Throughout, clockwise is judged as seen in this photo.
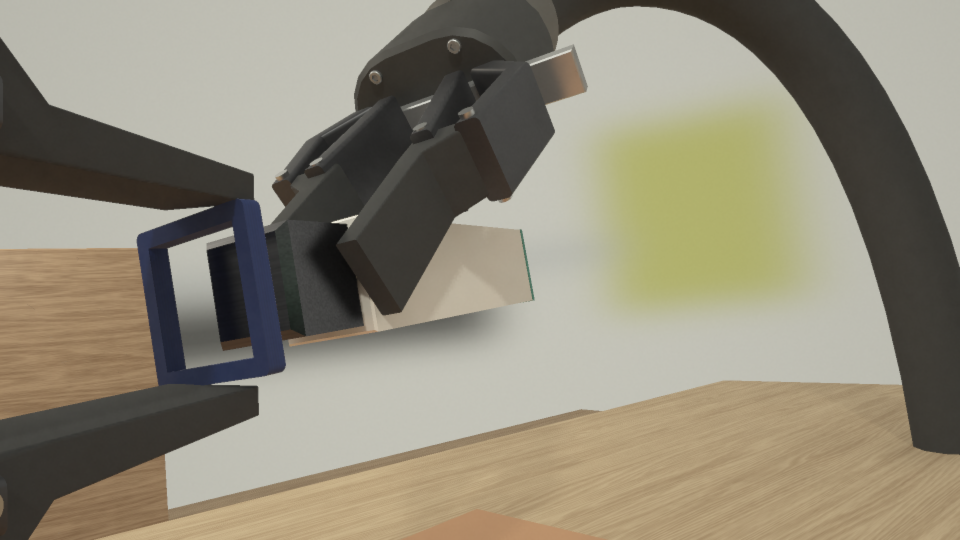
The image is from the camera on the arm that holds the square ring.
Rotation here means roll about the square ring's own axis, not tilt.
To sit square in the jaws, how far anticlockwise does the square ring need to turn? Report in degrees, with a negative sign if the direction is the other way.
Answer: -8
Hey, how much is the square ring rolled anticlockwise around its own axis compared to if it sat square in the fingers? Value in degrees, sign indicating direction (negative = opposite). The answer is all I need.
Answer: 8
